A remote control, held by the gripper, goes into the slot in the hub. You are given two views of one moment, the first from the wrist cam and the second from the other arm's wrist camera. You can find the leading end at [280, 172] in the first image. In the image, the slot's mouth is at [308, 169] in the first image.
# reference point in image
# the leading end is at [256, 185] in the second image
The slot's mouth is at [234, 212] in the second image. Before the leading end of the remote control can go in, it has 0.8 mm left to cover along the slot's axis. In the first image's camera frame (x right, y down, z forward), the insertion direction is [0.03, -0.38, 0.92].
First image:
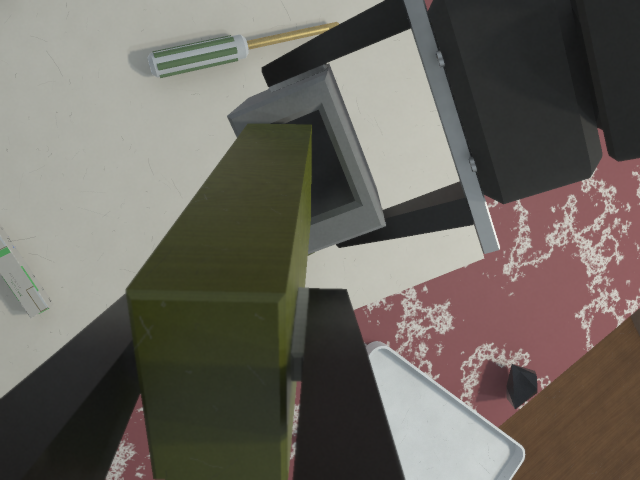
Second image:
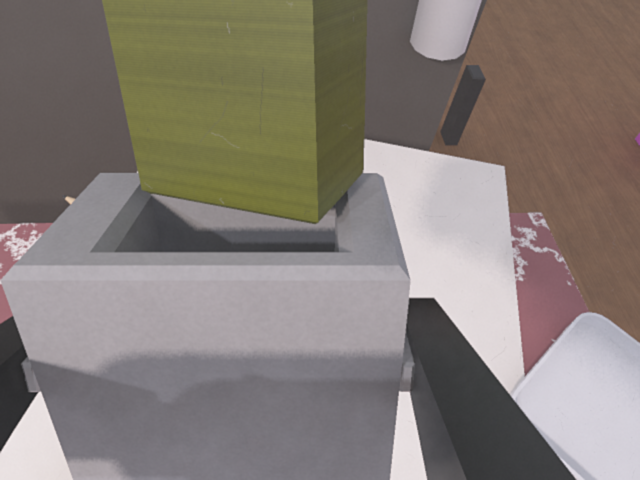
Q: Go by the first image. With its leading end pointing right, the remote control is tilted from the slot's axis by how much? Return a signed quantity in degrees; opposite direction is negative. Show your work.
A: Leading end at [280, 172]
50 mm back along its center line: [262, 234]
If it were straight, that would be at [258, 230]
The difference has a component of 4.0 px right
At about 4.45 px/mm, that's 4.0 / 4.45 = 0.9 mm
Its back end leans asin(0.9 / 50) = 1° that way, so its leading end points left
Answer: -1
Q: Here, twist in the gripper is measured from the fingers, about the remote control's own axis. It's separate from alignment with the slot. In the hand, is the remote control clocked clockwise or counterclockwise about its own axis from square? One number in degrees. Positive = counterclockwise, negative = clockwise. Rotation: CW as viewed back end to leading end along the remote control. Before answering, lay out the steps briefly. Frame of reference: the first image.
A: Across its leading end, its midline runs from [252, 172] to [308, 173]
Square in the fingers, that would run from [252, 172] to [308, 173]
So it's rolled about 0°
Answer: 0
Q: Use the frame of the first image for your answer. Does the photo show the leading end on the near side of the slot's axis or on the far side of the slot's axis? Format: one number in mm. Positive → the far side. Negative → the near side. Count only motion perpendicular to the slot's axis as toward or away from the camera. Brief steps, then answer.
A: The first image: leading end at [280, 172], slot at [308, 169]
The second image: leading end at [256, 185], slot at [234, 212]
Let g be the gap along the axis, d the offset away from the first image's camera, and s the offset to the right in the first image
s ≈ -8.0 mm
In the first image it looks 2.6 mm out along the axis: 0.26 g + 0.96 d + 0.09 s = 2.6
In the second image it looks 4.1 mm out along the axis: 0.9 g + 0.34 d - 0.29 s = 4.1
Solving: g = 0.7 mm, d = 3.3 mm
Answer: +3.3
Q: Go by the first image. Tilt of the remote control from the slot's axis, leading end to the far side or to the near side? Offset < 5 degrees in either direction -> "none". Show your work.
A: Leading end at [280, 172]
50 mm back along its center line: [262, 234]
If it were straight, that would be at [258, 230]
The difference has a component of 2.6 px to the far side
At about 4.08 px/mm, that's 2.6 / 4.08 = 0.6 mm
Its back end leans asin(0.6 / 50) = 1° that way, so its leading end points to the near side
Answer: none
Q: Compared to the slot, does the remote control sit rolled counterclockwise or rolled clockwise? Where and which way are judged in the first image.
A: clockwise
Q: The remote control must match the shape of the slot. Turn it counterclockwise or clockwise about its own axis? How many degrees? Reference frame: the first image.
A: counterclockwise, 23 degrees
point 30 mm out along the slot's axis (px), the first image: [302, 199]
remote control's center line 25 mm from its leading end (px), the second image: [241, 23]
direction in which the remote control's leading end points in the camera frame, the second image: [0.02, 0.86, 0.50]
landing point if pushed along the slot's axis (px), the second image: [256, 189]
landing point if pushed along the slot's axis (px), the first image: [280, 172]
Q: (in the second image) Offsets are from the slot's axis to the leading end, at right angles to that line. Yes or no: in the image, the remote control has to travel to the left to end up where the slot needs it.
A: Yes
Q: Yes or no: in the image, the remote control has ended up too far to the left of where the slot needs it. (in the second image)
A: No
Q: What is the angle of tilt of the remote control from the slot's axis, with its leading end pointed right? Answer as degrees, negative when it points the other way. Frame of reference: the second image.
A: +1
